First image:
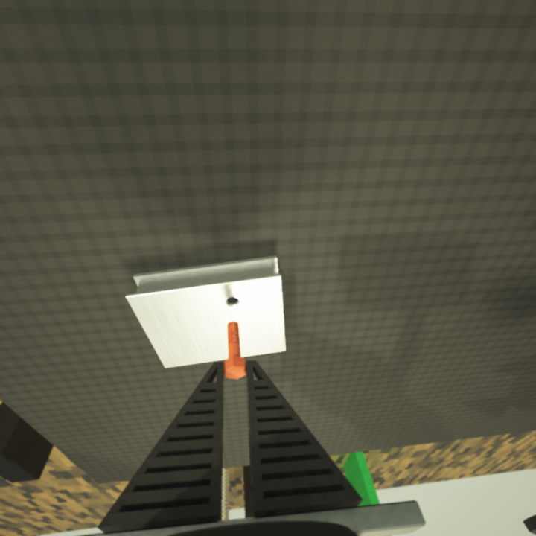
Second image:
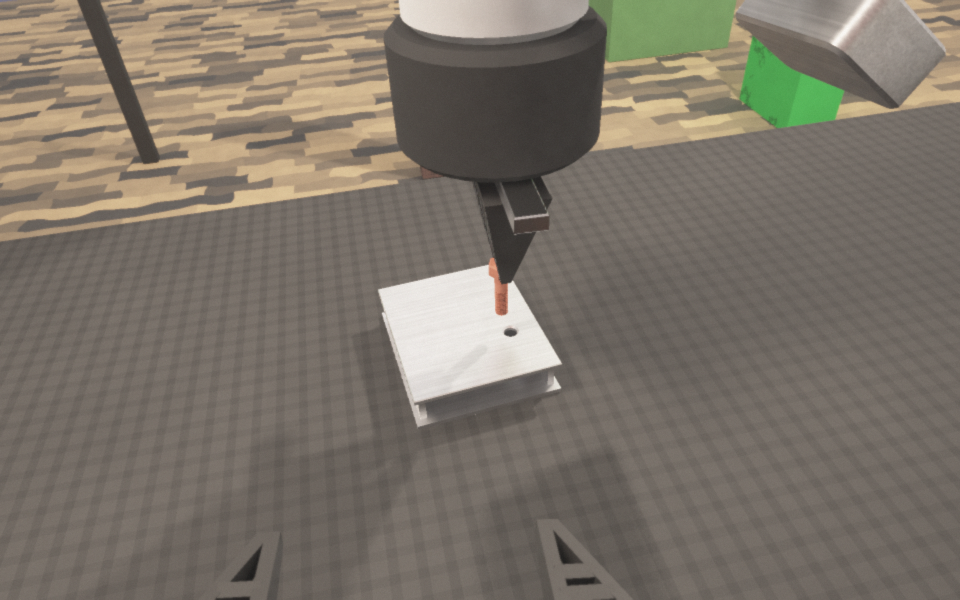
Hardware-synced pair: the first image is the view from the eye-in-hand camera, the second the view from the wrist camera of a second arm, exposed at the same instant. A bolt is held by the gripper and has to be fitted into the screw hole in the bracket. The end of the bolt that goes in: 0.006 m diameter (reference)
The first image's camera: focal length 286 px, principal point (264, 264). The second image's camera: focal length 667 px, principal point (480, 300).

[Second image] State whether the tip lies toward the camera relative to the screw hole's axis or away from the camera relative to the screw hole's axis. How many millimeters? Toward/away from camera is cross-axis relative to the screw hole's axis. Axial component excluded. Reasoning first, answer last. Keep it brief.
The second image: tip at (501, 311), screw hole at (510, 331)
The first image: tip at (232, 324), screw hole at (232, 302)
Let g be the gap along the axis, d the offset away from the second image's camera, and s the offset to the right in the second image
s ≈ -3.7 mm
In the second image it looks 8.7 mm out along the axis: 0.74 g + 0.67 d + 0.01 s = 8.7
In the first image it looks -0.2 mm across the axis (right is positive): -0.98 d + 0.18 s = -0.2
Solving: g = 12.2 mm, d = -0.5 mm
=> toward, 0.5 mm
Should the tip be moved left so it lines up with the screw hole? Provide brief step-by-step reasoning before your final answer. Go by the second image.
Tip at (501, 311), screw hole at (510, 331)
Gap along the axis ≈ 12.2 mm
Pushed straight in, it lands at (502, 332)
Its miss has a component of 8.1 px left
Scale that way ≈ 2.19 px/mm
Offset = 8.1 / 2.19 = 3.7 mm
=> no
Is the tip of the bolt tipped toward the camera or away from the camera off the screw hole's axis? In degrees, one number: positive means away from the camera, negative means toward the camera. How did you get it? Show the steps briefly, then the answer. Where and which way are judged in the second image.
If it were straight, the bolt would be seen about 49° from end-on
It's seen about 48° from end-on
Its rear end leans 49 - 48 = 1° toward the camera, so its tip points away from the camera
=> 1
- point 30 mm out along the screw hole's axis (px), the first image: (233, 349)
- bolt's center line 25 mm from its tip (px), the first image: (235, 368)
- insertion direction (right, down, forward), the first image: [-0.11, -0.62, 0.78]
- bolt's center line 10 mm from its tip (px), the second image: (501, 294)
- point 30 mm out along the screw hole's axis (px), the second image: (509, 279)
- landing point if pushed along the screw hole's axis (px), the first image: (232, 307)
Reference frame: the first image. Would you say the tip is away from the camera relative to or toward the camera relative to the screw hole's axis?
away
